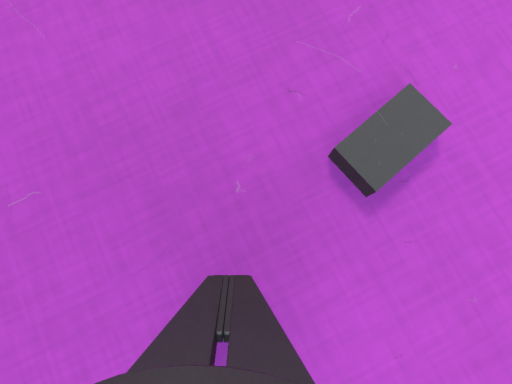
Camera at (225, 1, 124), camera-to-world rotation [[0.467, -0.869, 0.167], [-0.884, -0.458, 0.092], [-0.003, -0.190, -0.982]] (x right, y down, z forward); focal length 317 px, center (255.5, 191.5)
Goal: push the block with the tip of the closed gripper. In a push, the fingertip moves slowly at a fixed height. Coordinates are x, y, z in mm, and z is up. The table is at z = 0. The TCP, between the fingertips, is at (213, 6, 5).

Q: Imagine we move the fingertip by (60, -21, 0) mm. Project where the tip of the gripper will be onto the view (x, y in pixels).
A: (351, 164)

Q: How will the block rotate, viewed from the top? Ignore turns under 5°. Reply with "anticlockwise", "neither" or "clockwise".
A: neither
